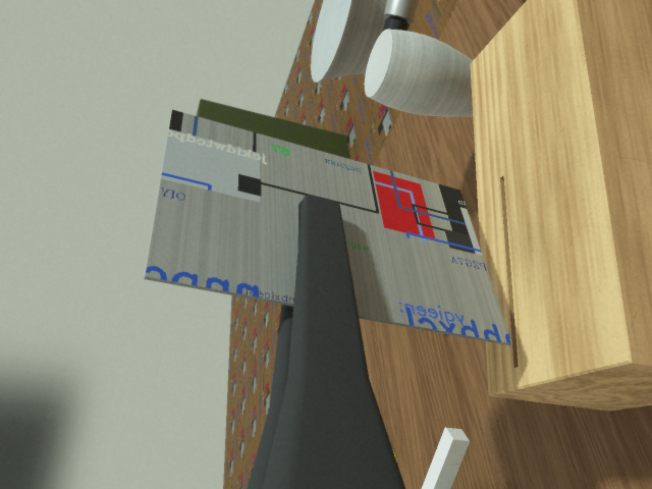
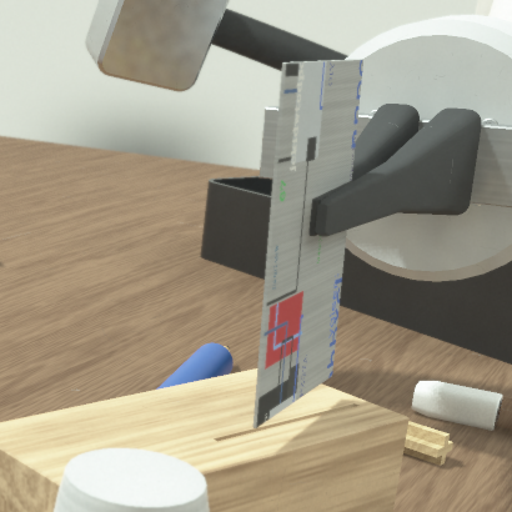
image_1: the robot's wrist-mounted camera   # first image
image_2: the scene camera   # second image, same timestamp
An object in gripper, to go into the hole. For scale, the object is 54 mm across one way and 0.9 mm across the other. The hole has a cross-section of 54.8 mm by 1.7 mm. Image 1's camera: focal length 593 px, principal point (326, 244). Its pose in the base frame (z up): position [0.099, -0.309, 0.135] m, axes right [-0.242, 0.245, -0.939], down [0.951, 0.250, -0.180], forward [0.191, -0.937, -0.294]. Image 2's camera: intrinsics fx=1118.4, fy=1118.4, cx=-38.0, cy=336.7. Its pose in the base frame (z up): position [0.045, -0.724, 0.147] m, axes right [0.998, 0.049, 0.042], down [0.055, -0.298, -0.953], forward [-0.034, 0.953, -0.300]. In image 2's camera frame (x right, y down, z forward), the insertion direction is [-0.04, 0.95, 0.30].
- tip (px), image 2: (295, 400)
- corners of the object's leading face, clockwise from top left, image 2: (255, 426), (327, 377), (330, 377), (258, 427)
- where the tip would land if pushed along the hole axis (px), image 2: (291, 424)
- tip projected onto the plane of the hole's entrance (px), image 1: (504, 263)
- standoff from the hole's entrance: 7 mm
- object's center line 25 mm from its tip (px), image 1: (401, 240)
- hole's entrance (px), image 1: (508, 265)
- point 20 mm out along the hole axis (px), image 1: (443, 252)
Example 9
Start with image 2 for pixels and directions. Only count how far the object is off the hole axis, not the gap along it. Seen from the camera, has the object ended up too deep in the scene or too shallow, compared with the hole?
Too shallow
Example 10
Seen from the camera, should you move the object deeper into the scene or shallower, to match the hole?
Deeper
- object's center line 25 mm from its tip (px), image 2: (303, 307)
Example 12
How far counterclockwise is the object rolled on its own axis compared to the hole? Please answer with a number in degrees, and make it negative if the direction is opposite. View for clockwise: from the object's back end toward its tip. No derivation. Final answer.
20.2
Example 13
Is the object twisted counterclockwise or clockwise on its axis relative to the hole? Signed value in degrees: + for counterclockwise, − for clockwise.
20.2
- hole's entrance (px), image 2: (289, 421)
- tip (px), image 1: (483, 259)
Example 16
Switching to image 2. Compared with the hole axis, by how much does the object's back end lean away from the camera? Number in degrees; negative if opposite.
1.5
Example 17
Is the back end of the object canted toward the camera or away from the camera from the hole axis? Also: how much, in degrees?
1.5° away
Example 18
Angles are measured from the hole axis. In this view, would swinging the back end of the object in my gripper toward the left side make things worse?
Yes
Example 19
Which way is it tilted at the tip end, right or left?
right
